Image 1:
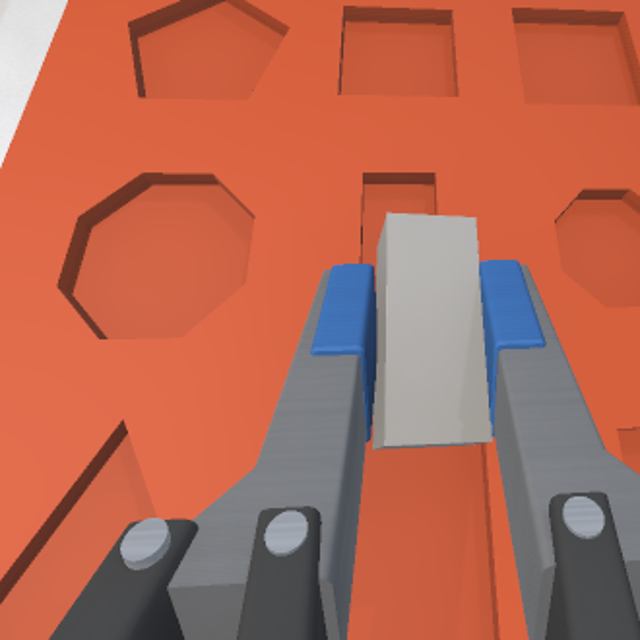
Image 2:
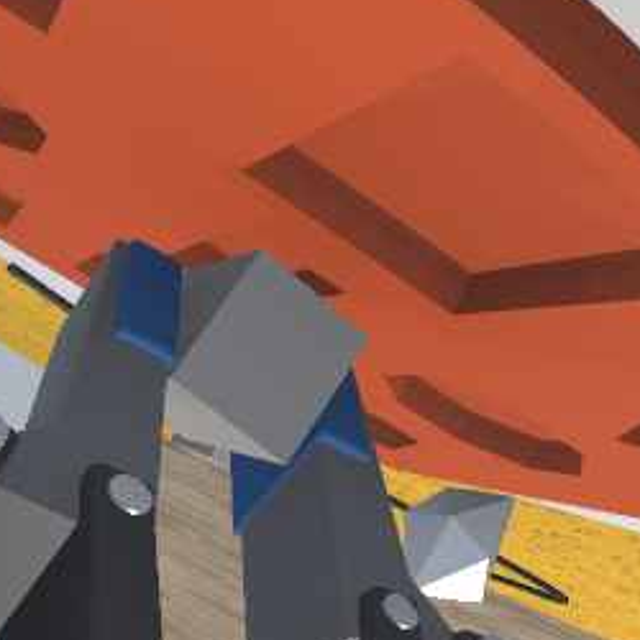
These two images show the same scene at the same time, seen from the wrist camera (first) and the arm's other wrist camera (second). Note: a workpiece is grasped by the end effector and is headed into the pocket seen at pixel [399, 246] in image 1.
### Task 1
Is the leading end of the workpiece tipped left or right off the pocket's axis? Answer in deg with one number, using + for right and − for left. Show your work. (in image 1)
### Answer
Leading end at (417, 339)
20 mm back along its center line: (435, 318)
If it were straight, that would be at (422, 318)
The difference has a component of 12.7 px right
At about 5.16 px/mm, that's 12.7 / 5.16 = 2.5 mm
Its rear end leans asin(2.5 / 20) = 7° that way, so its leading end points left
Final answer: -7
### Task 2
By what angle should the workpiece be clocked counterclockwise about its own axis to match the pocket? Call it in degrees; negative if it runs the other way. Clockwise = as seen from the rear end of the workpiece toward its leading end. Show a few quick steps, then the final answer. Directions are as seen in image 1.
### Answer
Across its leading end, its midline runs from (375, 339) to (458, 339)
Matched to the pocket, that would run from (375, 339) to (458, 339)
So it's rolled about 0°
Final answer: 0
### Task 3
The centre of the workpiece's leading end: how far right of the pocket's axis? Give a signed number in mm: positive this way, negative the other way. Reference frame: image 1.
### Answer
6.7
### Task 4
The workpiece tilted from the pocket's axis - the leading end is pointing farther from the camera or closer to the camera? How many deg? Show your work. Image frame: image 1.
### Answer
Leading end at (417, 339)
20 mm back along its center line: (435, 318)
If it were straight, that would be at (422, 318)
The difference has a component of 1.5 px farther from the camera
At about 5.2 px/mm, that's 1.5 / 5.2 = 0.3 mm
Its rear end leans asin(0.3 / 20) = 1° that way, so its leading end points closer to the camera
Final answer: Closer, 1°
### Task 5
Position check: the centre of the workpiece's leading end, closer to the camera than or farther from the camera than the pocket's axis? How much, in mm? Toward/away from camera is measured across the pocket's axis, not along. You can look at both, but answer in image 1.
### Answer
Closer, 25.7 mm
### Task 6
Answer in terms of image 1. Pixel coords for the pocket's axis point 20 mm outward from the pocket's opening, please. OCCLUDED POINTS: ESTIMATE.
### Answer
(401, 216)
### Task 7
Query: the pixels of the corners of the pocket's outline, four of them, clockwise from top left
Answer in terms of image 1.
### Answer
(362, 172), (435, 172), (442, 332), (357, 334)
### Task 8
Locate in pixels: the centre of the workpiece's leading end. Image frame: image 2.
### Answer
(255, 303)
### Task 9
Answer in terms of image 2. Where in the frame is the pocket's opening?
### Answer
(245, 272)
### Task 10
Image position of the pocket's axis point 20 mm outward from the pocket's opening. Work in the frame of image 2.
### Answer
(194, 368)
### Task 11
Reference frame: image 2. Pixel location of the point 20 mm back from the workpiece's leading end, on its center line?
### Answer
(180, 410)
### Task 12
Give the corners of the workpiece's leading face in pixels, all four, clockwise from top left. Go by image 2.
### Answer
(166, 276), (262, 248), (369, 338), (250, 343)
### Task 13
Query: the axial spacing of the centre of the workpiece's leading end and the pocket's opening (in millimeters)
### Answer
10.6 mm
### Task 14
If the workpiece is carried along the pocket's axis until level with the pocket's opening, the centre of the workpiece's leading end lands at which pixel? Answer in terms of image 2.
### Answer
(286, 245)
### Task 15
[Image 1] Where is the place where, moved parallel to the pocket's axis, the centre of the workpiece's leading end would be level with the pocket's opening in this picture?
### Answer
(415, 348)
